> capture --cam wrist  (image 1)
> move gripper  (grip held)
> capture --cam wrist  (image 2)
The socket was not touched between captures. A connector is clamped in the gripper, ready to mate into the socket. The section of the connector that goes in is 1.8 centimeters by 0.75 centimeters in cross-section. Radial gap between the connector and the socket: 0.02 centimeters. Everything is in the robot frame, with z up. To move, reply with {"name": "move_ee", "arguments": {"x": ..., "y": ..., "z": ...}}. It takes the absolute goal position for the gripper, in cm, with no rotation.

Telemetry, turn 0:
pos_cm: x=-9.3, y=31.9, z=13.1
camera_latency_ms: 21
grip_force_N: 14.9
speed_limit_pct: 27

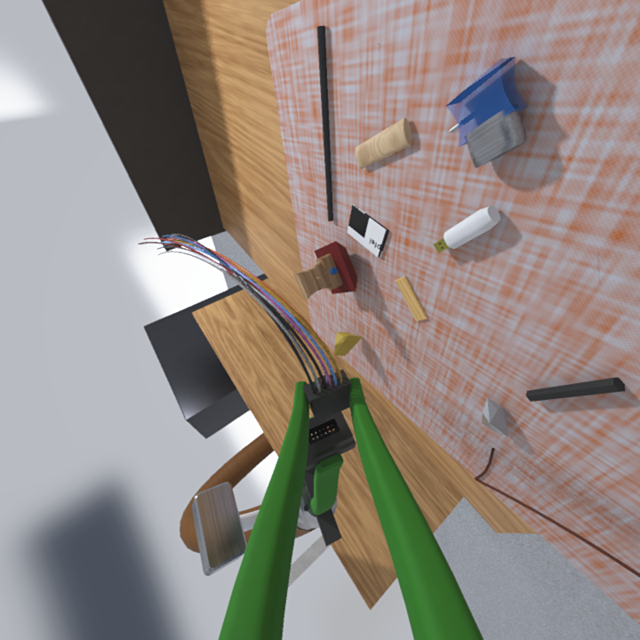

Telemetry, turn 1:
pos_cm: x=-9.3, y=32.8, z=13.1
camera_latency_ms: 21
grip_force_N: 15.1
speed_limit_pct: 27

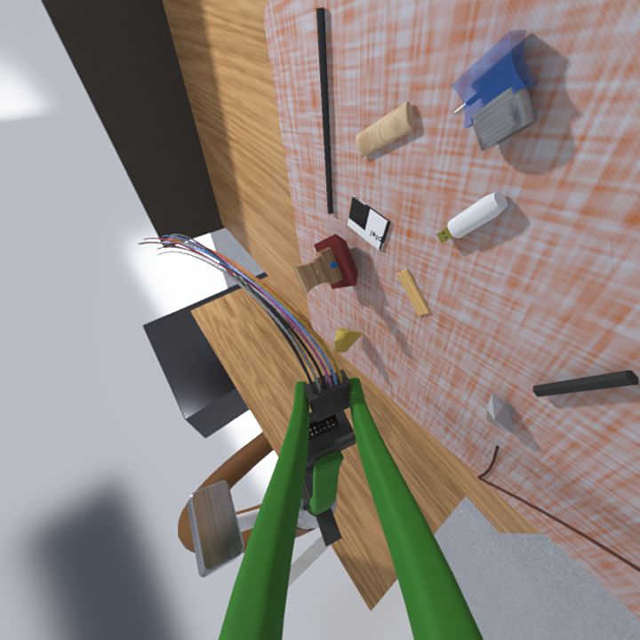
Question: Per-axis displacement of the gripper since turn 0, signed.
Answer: x=0.0, y=0.9, z=0.0

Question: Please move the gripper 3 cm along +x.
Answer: {"name": "move_ee", "arguments": {"x": -6.3, "y": 32.8, "z": 13.1}}
